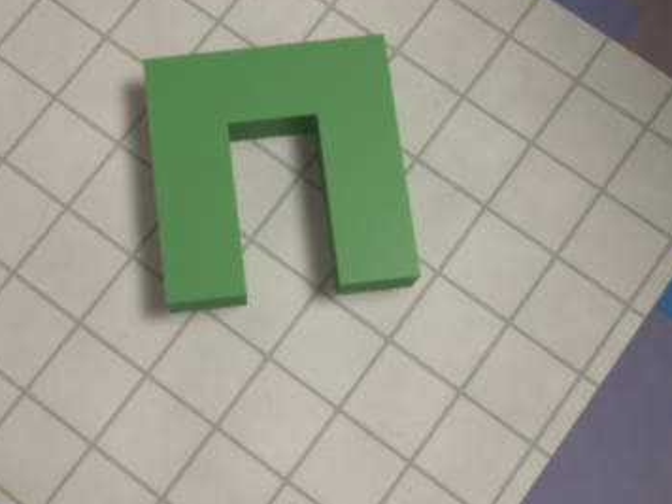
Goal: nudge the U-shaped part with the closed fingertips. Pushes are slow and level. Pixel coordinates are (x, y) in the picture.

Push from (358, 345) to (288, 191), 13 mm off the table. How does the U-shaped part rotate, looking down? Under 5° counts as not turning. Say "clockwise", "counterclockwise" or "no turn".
no turn
